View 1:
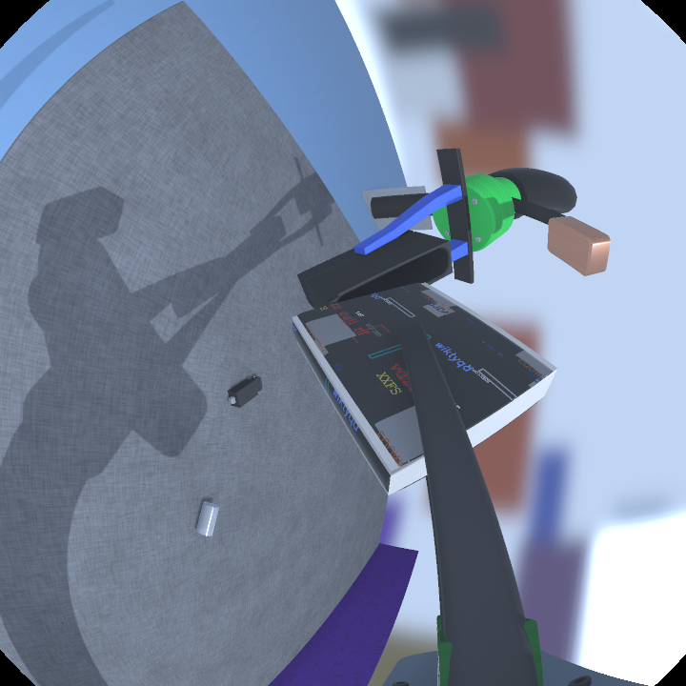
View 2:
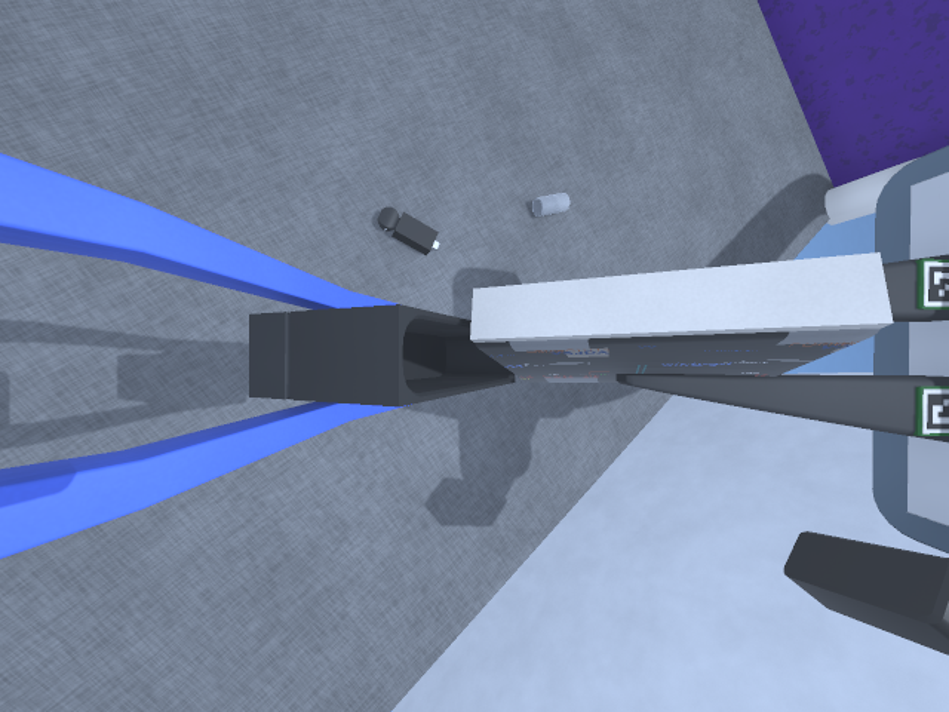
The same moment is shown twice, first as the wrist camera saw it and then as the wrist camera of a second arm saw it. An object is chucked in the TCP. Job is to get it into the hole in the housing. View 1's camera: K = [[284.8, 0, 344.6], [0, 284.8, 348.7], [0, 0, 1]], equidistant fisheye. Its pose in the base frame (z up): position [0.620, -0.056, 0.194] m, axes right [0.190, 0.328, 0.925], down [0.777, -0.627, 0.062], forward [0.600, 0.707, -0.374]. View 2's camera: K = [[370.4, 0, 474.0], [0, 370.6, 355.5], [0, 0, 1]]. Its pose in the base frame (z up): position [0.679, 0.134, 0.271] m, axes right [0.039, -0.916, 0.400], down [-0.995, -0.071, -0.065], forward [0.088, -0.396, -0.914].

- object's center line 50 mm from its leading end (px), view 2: (652, 342)
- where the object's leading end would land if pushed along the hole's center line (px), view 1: (362, 308)
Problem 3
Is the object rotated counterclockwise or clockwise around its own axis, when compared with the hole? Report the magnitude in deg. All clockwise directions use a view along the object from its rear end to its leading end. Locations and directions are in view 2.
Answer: clockwise, 12.3°
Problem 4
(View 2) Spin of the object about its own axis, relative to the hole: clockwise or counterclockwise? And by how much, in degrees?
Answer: clockwise, 12.3°
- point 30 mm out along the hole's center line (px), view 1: (436, 302)
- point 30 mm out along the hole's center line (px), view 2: (571, 356)
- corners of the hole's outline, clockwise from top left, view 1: (332, 301), (447, 245), (450, 270), (342, 329)
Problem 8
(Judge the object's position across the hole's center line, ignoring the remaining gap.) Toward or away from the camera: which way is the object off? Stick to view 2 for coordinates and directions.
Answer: Away from the camera
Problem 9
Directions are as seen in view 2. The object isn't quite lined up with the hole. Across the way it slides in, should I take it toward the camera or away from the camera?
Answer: toward
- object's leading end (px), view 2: (508, 347)
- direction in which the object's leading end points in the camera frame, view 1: [-0.41, -0.51, 0.75]
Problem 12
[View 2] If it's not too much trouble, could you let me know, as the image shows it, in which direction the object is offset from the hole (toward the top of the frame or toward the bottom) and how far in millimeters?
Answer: Toward the top of the frame, 3 mm
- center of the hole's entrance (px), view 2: (476, 356)
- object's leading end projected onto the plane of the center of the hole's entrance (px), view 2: (502, 347)
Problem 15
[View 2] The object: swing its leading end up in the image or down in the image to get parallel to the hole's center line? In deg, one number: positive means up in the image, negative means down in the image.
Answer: 1.2
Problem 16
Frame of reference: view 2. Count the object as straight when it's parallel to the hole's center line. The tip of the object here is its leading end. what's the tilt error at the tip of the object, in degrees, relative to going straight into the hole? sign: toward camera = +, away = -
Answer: +3.2°
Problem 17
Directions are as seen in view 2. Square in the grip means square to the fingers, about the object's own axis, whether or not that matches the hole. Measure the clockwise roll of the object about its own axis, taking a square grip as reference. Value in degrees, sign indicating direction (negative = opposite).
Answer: 12.3
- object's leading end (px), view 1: (365, 310)
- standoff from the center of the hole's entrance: 0.002 m
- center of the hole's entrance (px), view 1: (399, 283)
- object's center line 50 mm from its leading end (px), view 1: (422, 361)
